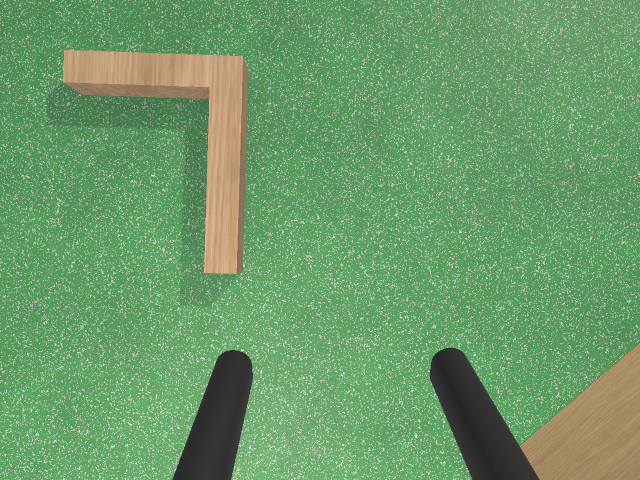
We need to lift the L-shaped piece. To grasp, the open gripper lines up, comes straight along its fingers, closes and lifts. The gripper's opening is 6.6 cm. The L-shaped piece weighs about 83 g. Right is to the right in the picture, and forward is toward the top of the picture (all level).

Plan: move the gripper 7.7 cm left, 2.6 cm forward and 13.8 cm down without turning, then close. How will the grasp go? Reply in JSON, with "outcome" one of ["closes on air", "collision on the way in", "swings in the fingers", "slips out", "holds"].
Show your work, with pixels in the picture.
Open fingertips: [176, 271] and [268, 271]
Their height above the table: 1.6 cm
Way in: clear.
The fingers overlap it by 0.7 cm from their tips.
Width at the pads: 2.2 cm
Once gripped, the pads press on it head-on.
Weight: about 83 g
Center of mass: [194, 130]
The pads can hold that.
Answer: {"outcome": "holds"}

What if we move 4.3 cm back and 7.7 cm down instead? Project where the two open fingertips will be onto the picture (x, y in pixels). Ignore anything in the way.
[274, 400] and [389, 398]

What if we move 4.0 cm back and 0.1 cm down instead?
[254, 474] and [429, 472]
